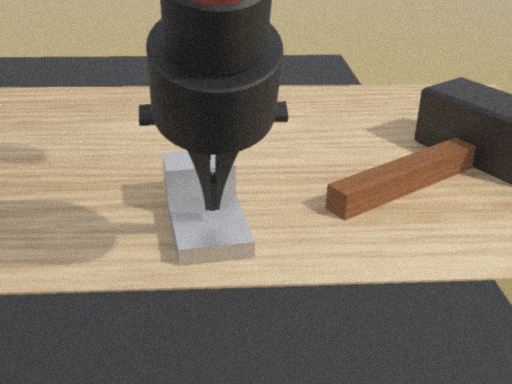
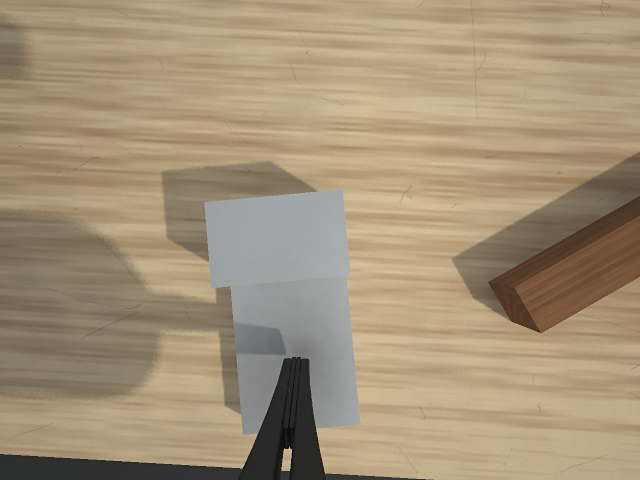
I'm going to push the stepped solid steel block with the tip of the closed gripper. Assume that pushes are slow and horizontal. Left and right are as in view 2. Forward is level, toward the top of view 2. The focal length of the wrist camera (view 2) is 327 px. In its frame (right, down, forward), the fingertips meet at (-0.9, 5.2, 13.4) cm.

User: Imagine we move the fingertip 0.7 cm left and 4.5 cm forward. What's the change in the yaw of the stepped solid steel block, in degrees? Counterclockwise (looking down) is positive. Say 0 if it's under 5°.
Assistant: 0
